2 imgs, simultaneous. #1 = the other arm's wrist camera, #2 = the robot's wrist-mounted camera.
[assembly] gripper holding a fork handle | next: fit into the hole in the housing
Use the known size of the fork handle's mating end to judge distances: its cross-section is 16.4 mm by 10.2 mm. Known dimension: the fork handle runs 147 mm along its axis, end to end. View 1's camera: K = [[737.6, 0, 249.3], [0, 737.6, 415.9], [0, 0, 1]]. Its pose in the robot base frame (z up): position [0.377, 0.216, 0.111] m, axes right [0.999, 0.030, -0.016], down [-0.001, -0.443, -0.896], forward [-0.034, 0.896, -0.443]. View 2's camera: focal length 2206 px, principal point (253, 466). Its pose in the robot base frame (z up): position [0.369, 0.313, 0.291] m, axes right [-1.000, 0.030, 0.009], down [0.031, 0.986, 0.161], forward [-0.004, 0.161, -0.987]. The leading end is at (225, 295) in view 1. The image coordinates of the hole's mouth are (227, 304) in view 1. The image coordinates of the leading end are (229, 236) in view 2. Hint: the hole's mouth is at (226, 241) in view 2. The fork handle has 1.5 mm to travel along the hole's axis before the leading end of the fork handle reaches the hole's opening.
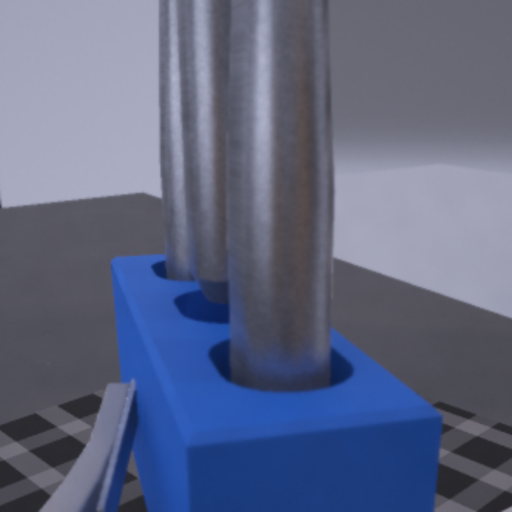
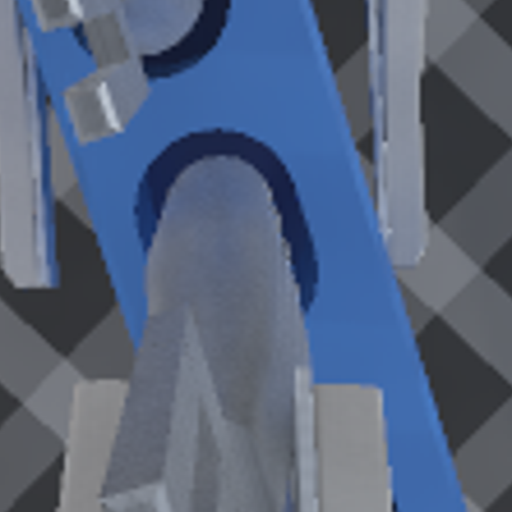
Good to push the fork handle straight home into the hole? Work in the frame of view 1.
Yes. It's lined up and straight, so guide it straight in.

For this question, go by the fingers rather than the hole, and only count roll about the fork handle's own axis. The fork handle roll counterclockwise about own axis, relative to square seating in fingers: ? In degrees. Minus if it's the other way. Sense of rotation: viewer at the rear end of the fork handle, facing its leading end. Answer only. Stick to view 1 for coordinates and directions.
18
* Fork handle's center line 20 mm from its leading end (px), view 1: (221, 157)
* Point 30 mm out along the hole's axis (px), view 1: (222, 91)
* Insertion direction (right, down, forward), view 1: [0.01, 0.92, 0.39]
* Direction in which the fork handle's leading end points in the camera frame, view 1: [0.01, 0.92, 0.39]
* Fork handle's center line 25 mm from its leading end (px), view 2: (229, 269)
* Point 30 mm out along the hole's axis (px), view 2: (226, 282)
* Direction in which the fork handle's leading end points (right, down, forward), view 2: [-0.01, -0.21, 0.98]
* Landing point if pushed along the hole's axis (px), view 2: (229, 235)
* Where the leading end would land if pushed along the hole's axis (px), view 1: (225, 305)

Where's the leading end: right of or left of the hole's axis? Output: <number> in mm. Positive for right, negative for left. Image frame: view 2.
0.3

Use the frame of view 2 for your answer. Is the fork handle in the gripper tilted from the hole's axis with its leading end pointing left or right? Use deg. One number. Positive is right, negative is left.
0
